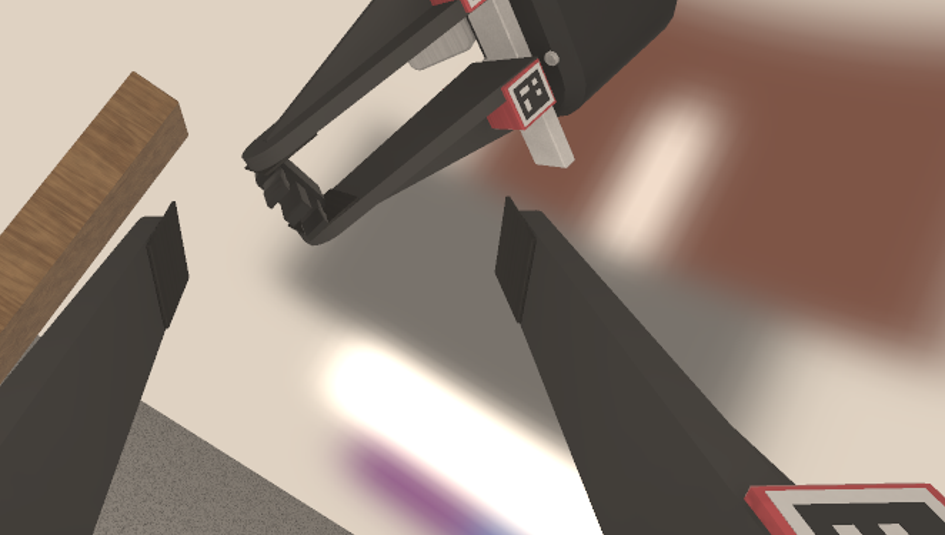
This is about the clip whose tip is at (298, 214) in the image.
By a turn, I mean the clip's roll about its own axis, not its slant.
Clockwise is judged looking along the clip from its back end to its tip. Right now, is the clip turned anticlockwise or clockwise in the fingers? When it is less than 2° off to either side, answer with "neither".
clockwise

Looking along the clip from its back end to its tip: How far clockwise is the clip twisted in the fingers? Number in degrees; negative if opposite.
13

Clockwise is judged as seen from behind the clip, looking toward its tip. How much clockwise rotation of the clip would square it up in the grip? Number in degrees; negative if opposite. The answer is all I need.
-13

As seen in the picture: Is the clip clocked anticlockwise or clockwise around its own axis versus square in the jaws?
anticlockwise
